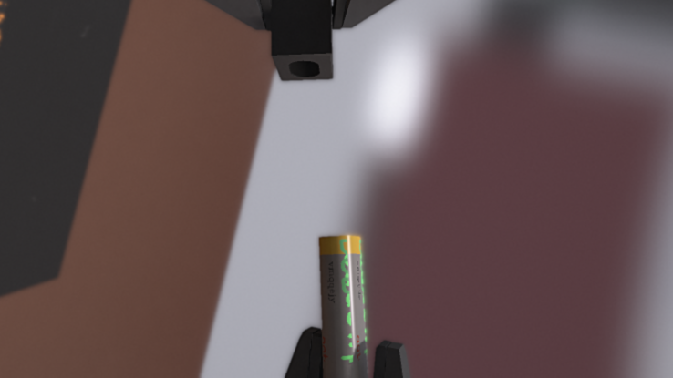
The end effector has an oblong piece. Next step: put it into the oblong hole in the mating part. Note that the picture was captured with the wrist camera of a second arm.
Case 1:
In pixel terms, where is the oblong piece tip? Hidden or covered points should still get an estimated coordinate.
[339, 236]
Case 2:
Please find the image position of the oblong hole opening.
[304, 69]
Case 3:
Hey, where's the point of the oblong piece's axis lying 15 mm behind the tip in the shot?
[343, 314]
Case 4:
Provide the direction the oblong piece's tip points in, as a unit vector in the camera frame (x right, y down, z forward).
[-0.03, -0.97, 0.25]
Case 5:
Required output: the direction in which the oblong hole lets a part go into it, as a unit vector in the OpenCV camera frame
[-0.01, -0.97, 0.23]
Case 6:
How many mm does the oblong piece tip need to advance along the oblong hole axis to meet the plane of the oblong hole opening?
39.7 mm
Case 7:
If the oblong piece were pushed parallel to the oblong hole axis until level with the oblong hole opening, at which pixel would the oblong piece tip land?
[334, 50]
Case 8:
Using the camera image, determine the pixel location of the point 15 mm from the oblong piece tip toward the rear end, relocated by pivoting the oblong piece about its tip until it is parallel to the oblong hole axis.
[342, 314]
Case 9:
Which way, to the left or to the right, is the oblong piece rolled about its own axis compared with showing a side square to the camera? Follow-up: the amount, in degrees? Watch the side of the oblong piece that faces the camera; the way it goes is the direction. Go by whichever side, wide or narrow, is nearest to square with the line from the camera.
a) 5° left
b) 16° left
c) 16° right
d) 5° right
b
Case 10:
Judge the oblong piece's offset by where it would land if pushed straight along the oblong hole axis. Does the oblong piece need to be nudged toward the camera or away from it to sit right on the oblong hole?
Away from it
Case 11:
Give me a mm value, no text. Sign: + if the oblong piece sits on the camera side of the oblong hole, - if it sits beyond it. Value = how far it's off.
12.7
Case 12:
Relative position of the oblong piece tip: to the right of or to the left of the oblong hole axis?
right
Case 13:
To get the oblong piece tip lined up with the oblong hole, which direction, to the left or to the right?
left
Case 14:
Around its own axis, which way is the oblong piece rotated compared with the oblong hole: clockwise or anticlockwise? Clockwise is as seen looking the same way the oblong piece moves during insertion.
anticlockwise
